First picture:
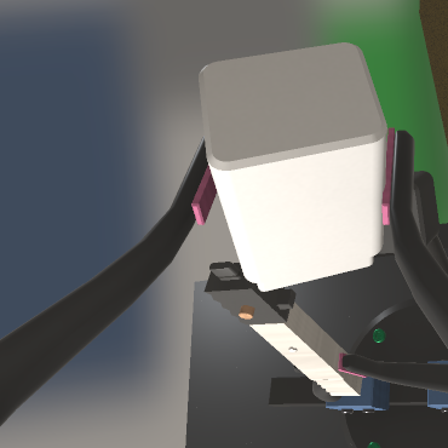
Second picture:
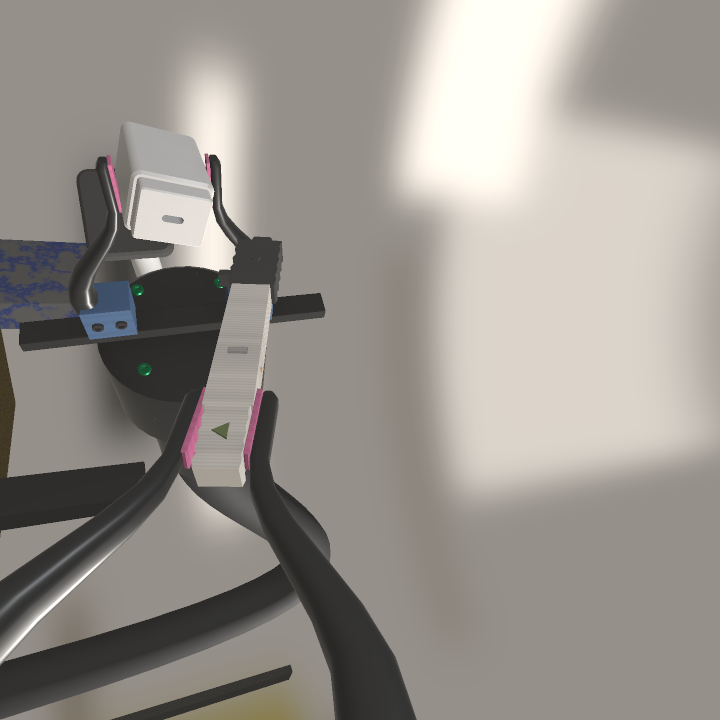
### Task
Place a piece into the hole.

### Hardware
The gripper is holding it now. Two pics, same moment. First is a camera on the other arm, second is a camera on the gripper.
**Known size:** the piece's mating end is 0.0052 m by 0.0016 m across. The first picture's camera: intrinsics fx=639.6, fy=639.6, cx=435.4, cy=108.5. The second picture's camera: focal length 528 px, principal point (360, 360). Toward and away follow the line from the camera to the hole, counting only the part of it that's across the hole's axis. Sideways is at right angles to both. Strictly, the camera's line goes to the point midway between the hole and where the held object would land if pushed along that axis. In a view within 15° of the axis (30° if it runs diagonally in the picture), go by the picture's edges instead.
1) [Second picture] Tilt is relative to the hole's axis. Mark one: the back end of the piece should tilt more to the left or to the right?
right

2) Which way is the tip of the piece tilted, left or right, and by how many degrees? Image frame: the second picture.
Right, 20 degrees

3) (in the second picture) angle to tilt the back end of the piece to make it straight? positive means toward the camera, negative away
-3°

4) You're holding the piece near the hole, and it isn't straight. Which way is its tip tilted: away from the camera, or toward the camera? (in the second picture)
away

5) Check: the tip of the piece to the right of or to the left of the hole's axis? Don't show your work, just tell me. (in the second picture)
right

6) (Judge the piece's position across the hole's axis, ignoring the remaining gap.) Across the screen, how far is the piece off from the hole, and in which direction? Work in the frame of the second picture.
20.5 mm to the right

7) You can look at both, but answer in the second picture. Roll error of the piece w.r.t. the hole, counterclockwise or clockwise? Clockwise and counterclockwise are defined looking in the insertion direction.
counterclockwise

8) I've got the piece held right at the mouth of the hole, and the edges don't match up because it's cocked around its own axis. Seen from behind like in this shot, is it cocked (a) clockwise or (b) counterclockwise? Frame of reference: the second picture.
b

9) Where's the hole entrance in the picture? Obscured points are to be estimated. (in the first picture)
(310, 239)

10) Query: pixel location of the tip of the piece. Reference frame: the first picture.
(220, 265)

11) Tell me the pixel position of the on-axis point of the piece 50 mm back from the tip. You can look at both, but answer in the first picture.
(320, 358)

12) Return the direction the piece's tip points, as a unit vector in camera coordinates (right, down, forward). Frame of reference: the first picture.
[-0.28, -0.65, -0.71]

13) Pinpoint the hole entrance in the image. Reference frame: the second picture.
(172, 219)

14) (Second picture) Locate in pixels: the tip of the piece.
(262, 239)

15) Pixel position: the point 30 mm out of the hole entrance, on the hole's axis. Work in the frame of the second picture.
(191, 287)

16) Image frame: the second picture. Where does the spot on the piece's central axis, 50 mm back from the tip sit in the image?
(234, 389)

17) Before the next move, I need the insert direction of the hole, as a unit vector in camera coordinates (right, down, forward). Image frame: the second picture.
[-0.36, -0.71, 0.61]

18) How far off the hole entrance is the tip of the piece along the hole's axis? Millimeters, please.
20.5 mm

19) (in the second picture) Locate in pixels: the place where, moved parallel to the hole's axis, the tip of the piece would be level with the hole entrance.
(244, 198)

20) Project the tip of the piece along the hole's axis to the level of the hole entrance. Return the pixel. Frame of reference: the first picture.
(199, 210)

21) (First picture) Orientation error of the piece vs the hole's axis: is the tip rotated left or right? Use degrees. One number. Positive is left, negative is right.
18

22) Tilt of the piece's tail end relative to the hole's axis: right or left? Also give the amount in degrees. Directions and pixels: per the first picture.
right, 18°
